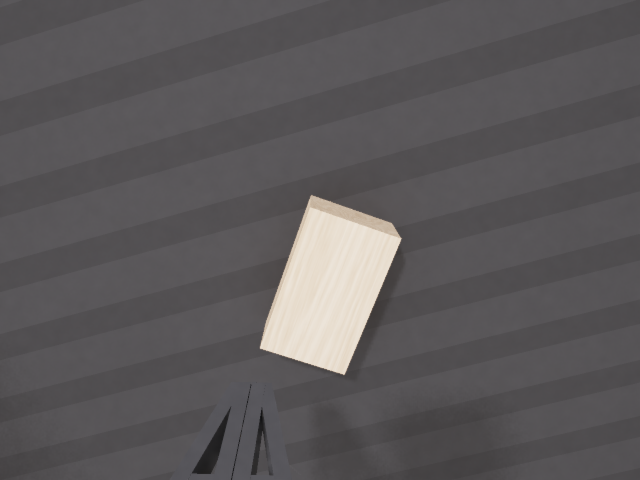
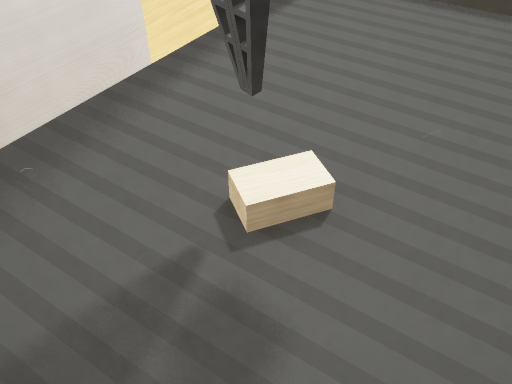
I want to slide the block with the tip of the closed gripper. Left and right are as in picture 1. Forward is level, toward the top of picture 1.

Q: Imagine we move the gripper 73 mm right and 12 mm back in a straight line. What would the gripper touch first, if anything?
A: Nothing
